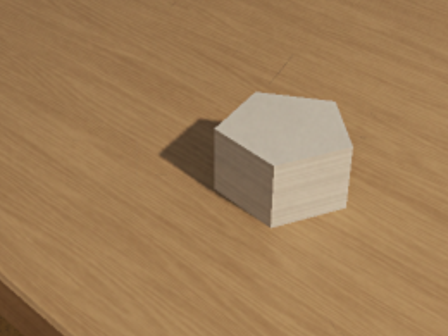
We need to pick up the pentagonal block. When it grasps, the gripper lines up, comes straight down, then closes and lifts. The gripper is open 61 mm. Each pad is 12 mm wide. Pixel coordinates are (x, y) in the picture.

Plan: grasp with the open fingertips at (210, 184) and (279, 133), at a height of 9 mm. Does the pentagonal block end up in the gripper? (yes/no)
yes
